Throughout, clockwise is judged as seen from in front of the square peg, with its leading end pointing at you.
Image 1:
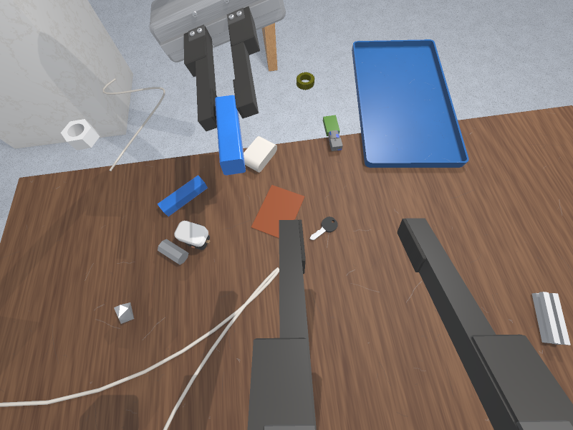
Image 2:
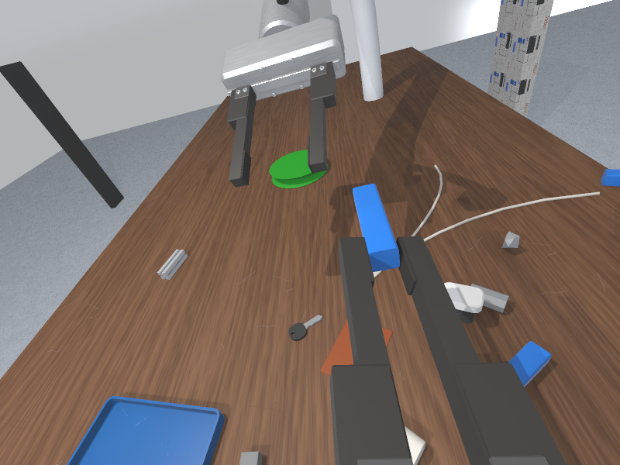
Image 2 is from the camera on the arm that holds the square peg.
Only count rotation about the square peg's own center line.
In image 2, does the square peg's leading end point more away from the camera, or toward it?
Away
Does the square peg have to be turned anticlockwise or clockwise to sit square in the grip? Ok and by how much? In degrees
Anticlockwise, 15°
